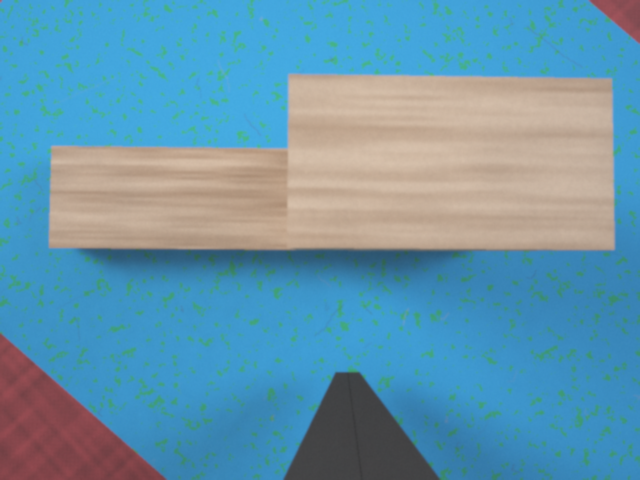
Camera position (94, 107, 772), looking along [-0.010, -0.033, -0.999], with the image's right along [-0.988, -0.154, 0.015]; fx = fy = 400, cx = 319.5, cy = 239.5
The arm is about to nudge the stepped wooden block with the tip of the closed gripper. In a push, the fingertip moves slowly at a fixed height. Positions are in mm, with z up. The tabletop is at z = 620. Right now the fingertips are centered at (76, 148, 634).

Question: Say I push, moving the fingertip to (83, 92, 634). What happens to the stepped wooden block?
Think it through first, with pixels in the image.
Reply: The push goes from (346, 378) to (349, 215).
In the image, it goes mostly up.
The center of mass is at (355, 192). Projected to the push's height, it's at (350, 199).
The push's line passes through the center of mass.
Pushing up, through the center of mass, slides it with almost no turn.
Answer: It slides along with almost no turn.

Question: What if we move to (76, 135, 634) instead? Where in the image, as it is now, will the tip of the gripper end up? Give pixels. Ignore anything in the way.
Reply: (352, 340)
